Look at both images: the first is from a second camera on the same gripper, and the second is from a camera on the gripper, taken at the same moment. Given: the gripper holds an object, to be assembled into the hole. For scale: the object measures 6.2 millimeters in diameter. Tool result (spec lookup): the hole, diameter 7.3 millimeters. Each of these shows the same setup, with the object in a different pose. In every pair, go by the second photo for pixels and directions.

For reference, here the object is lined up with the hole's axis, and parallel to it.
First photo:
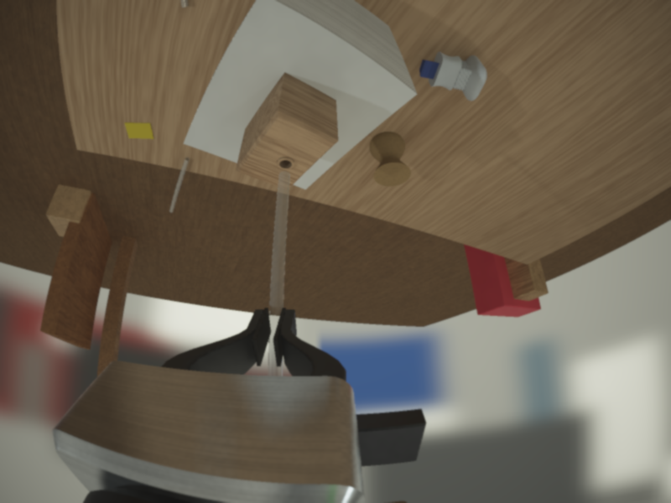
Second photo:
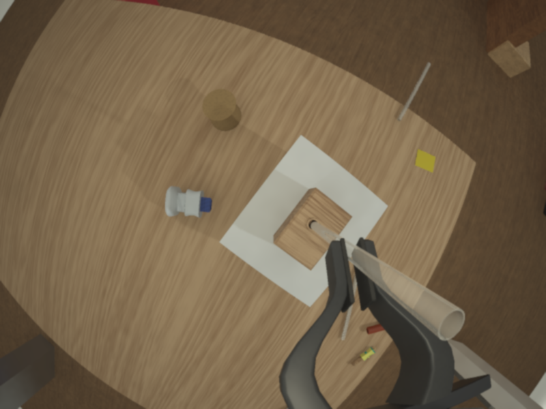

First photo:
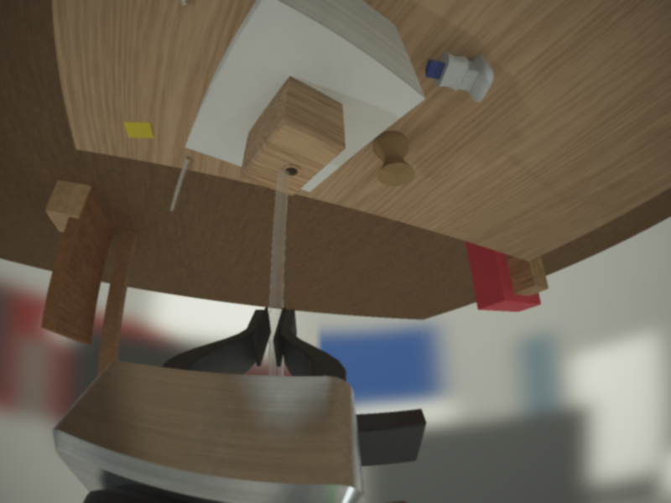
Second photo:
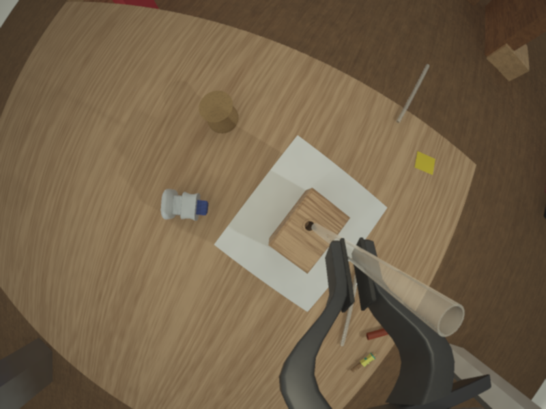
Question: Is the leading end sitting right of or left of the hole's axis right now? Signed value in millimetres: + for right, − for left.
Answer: +4
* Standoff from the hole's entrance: 2 mm

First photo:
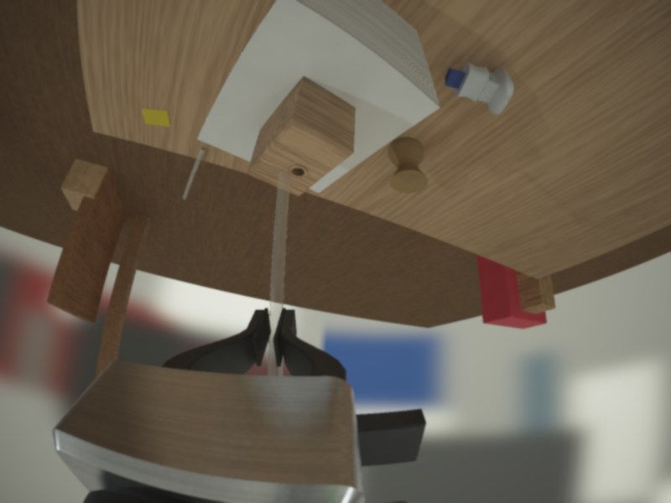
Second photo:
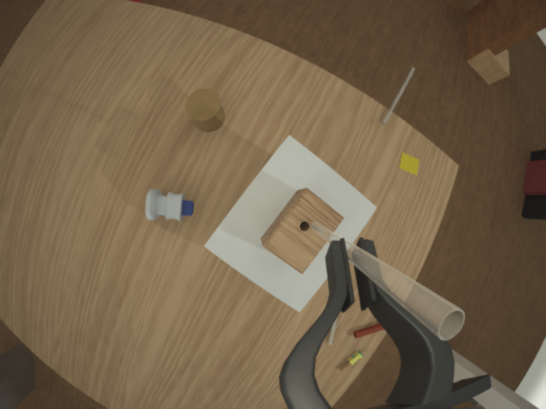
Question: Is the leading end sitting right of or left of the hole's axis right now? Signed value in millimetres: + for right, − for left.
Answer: +7
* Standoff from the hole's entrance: 2 mm

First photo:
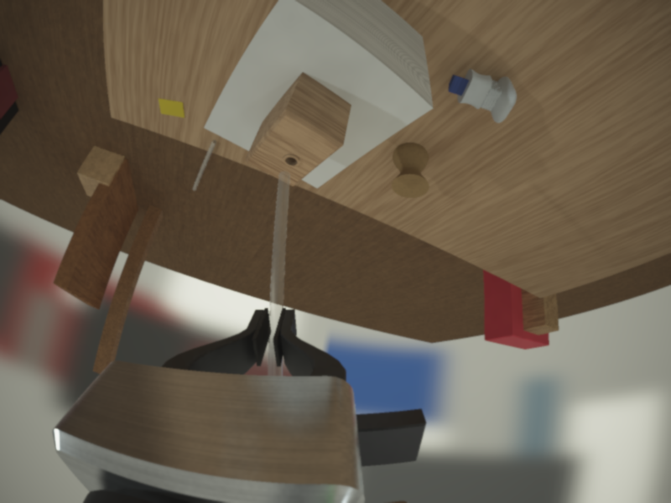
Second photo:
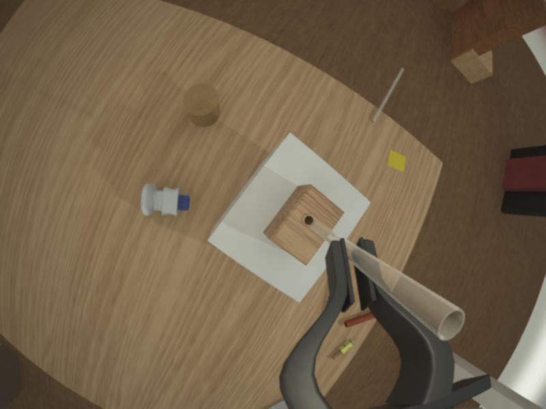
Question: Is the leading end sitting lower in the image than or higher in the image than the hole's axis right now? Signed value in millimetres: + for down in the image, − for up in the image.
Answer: +2
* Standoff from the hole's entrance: 13 mm

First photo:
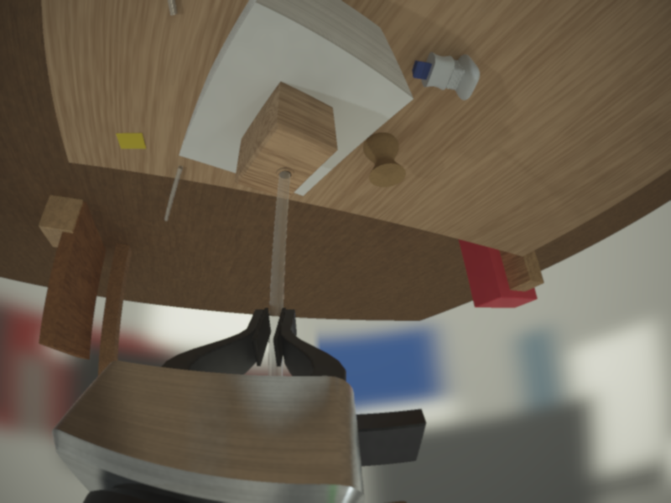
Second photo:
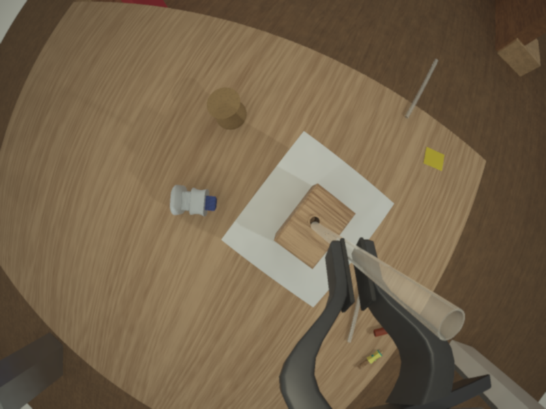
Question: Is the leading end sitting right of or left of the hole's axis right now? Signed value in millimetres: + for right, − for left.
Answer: 0
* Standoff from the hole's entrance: 2 mm

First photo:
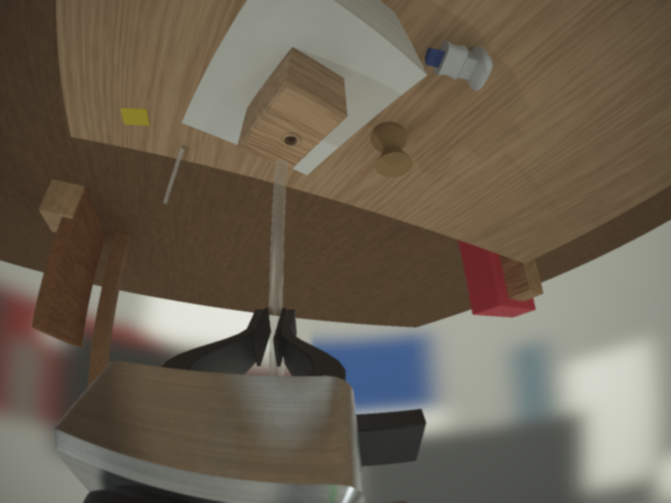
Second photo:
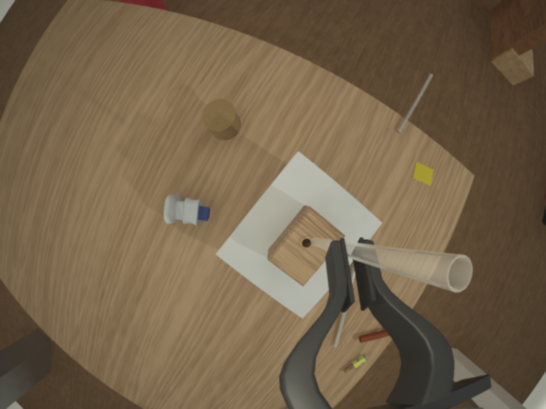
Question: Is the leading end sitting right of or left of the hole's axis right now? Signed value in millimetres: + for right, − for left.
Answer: +4
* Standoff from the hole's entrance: 13 mm
